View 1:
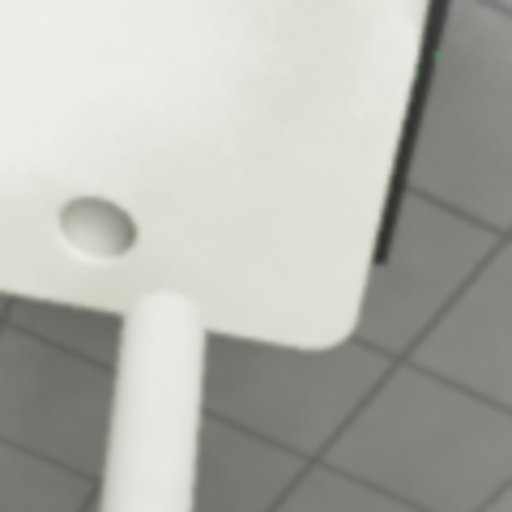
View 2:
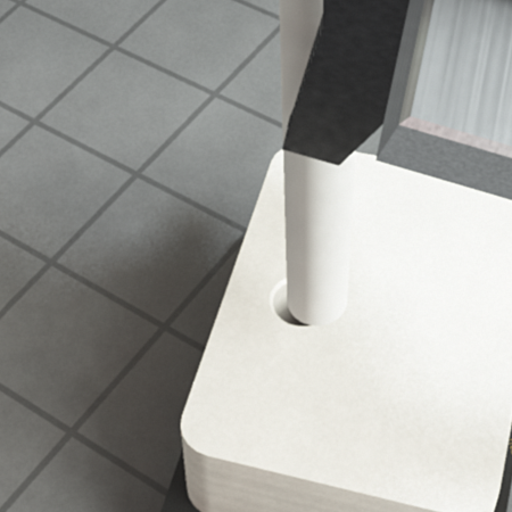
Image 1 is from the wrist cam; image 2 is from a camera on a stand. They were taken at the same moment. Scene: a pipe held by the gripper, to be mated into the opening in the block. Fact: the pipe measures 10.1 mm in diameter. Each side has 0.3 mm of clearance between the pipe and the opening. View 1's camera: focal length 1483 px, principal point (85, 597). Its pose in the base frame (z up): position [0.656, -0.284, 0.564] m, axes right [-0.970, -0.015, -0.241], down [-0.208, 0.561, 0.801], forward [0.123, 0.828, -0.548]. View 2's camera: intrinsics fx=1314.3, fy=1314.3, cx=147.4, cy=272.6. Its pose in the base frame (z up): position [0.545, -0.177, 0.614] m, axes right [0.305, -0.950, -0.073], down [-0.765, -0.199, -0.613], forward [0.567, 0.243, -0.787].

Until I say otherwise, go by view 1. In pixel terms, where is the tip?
(164, 323)
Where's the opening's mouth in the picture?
(96, 231)
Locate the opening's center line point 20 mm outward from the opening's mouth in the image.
(59, 335)
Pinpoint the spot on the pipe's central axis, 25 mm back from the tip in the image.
(148, 479)
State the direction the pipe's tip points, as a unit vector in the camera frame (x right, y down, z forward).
[0.10, -0.82, 0.57]
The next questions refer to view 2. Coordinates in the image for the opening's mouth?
(301, 300)
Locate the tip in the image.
(316, 299)
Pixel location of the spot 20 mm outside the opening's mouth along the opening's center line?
(303, 232)
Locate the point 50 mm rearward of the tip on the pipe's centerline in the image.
(319, 122)
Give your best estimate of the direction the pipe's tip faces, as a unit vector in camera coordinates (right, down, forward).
[0.10, 0.50, 0.86]
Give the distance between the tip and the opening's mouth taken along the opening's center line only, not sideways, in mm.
19.8 mm
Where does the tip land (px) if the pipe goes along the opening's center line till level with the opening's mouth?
(313, 364)
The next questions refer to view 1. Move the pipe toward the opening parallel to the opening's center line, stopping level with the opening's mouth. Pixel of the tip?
(196, 217)
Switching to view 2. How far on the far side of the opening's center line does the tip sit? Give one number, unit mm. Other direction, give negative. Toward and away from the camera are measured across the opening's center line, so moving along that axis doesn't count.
-14.3
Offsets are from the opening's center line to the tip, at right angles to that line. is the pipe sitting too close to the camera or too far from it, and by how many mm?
too close to the camera, 14.3 mm
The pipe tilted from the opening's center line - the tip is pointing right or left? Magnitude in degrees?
right, 1.0°
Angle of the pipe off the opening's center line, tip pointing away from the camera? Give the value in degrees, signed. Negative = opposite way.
8.1
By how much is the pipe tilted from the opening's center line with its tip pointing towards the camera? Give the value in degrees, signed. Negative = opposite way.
-8.1
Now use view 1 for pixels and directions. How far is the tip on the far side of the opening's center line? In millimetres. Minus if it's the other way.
-8.1
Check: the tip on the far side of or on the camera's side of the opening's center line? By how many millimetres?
camera's side, 8.1 mm
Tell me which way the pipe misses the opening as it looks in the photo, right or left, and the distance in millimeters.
Right, 12.1 millimeters
